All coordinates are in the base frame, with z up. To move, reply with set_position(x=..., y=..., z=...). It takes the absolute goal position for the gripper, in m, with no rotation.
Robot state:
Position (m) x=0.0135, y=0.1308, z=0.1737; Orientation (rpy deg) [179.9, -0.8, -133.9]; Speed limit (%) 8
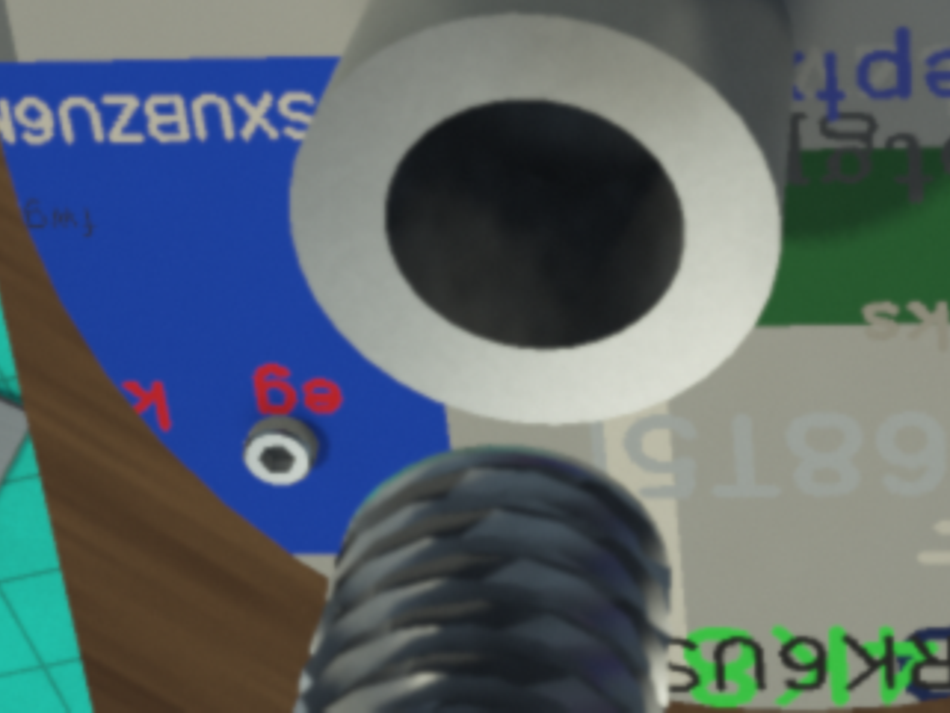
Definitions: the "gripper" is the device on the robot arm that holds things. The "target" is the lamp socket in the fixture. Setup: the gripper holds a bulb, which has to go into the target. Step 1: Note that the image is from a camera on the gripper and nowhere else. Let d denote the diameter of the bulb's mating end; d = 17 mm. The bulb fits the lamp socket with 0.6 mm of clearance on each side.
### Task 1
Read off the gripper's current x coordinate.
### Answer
0.0135
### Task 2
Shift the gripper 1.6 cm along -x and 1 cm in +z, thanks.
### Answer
set_position(x=-0.0025, y=0.1308, z=0.1837)
